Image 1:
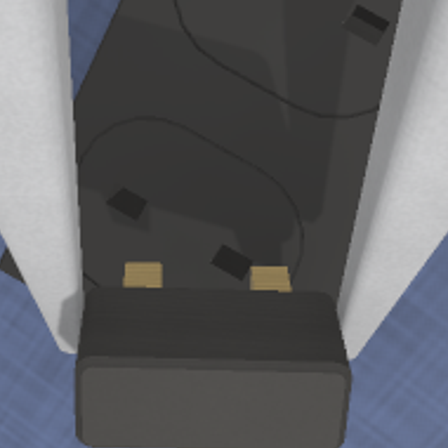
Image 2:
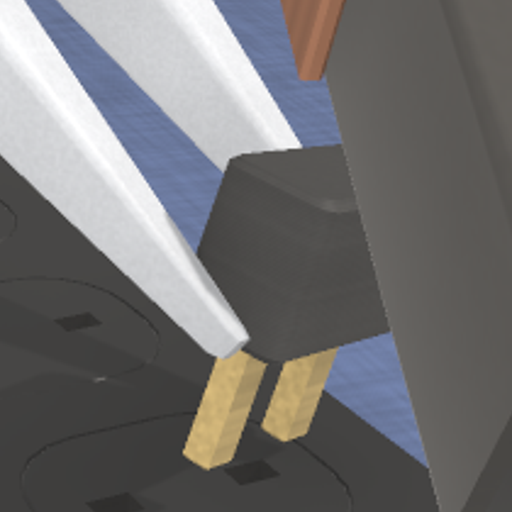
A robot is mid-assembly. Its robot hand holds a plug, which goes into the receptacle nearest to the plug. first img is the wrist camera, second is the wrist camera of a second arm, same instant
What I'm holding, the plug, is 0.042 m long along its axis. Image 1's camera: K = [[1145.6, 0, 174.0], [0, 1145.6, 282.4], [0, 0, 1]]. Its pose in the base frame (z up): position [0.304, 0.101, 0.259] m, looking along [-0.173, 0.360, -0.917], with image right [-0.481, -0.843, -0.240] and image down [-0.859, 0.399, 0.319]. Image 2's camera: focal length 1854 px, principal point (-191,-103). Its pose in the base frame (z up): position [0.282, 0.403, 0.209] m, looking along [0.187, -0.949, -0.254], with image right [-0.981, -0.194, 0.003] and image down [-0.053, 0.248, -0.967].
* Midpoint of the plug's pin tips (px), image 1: (205,273)
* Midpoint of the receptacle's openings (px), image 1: (178,231)
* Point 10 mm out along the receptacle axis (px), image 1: (165,248)
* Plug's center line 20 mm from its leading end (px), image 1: (208,332)
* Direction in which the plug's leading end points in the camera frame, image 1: [0.00, -0.48, 0.88]
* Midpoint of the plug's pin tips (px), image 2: (245,446)
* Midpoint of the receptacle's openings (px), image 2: (184,488)
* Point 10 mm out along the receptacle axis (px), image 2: (188,423)
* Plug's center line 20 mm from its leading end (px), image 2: (293,315)
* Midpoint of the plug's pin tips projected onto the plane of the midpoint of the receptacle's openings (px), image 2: (242,484)
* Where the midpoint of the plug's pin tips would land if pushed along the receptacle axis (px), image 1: (212,263)

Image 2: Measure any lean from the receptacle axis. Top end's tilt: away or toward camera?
away

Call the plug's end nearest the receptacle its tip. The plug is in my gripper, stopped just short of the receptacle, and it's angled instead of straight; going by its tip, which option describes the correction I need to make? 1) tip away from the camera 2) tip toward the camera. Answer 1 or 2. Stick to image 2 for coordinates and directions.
1

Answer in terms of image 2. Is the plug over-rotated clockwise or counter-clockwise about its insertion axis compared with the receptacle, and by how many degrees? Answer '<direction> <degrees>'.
counter-clockwise 23.9

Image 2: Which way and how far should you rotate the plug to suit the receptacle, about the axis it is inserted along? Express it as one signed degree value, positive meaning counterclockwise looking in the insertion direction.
-23.9°

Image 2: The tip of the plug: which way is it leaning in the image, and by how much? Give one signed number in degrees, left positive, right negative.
14.9°

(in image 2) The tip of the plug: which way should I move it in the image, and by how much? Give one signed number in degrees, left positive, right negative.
-14.9°

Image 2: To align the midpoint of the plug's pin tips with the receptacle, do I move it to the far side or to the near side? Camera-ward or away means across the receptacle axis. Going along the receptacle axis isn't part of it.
Near side

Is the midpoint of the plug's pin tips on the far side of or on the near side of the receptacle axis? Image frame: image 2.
Far side
